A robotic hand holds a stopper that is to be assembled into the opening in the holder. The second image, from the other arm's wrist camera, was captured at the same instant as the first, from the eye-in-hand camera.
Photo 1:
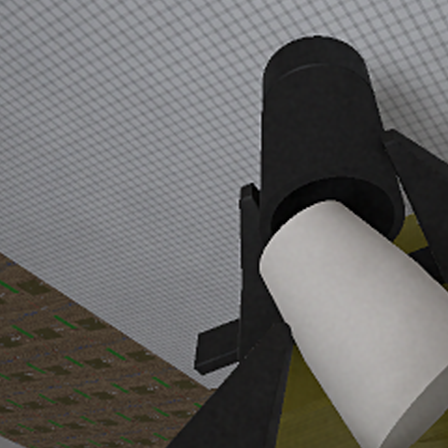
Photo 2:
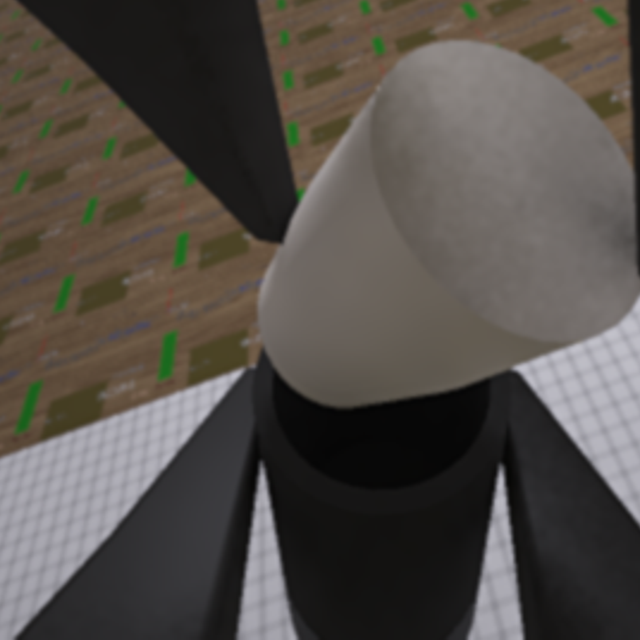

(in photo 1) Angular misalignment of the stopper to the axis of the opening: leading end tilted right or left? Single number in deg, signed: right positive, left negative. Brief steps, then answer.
Leading end at (305,241)
30 mm back along its center line: (388,341)
If it were straight, that would be at (313,366)
The difference has a component of 78.9 px right
At about 5.2 px/mm, that's 78.9 / 5.2 = 15.2 mm
Its rear end leans asin(15.2 / 30) = 30° that way, so its leading end points left
Final answer: -30
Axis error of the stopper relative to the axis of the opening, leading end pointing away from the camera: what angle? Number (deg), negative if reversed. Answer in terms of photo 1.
-8
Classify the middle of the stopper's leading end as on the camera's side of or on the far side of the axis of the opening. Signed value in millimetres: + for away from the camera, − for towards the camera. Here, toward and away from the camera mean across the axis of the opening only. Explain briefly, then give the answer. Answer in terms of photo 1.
Photo 1: leading end at (305,241), opening at (334,222)
Photo 2: leading end at (339,314), opening at (381,375)
Let g be the gap along the axis, d the offset away from photo 1's camera, and s the offset to the right in photo 1
s ≈ -7.2 mm
In photo 1 it looks 3.1 mm out along the axis: 0.74 g + 0.67 d + 0.02 s = 3.1
In photo 2 it looks 7.8 mm out along the axis: 0.55 g - 0.79 d - 0.29 s = 7.8
Solving: g = 6.7 mm, d = -2.6 mm
Final answer: -2.6
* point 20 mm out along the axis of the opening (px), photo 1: (342,292)
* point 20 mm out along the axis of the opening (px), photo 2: (380,279)
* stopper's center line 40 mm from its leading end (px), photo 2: (494,191)
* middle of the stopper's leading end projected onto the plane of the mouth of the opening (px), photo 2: (340,345)
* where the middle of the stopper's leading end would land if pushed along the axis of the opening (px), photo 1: (303,219)
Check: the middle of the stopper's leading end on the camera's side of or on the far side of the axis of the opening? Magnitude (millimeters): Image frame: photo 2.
far side, 5.2 mm
